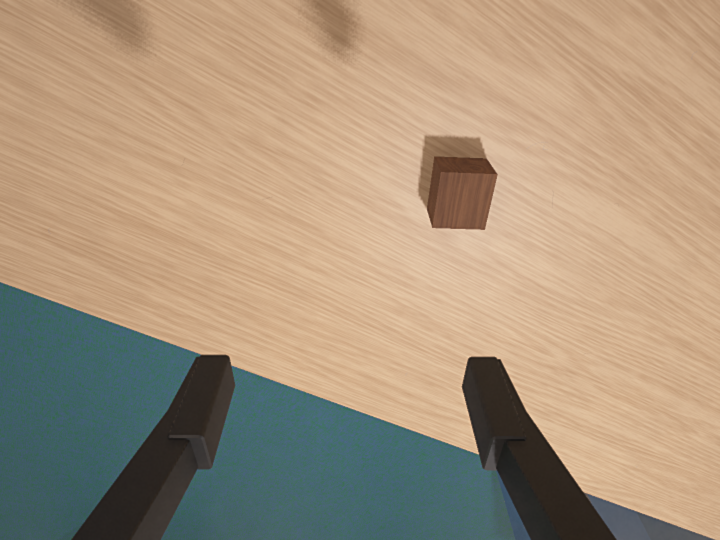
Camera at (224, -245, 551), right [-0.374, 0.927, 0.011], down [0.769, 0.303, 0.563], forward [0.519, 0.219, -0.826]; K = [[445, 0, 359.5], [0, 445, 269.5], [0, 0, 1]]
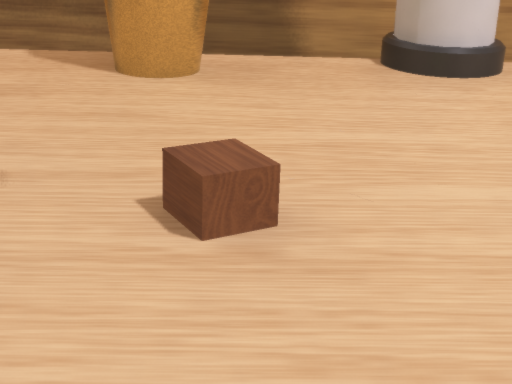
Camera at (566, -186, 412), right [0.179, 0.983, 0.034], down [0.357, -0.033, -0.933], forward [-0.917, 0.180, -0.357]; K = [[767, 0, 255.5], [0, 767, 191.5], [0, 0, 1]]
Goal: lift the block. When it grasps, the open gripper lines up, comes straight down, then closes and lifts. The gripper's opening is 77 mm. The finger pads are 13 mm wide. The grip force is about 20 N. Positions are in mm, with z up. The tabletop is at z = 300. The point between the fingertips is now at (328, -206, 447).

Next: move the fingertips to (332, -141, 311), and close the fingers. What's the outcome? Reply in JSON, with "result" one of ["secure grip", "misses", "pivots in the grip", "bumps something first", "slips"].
{"result": "misses"}
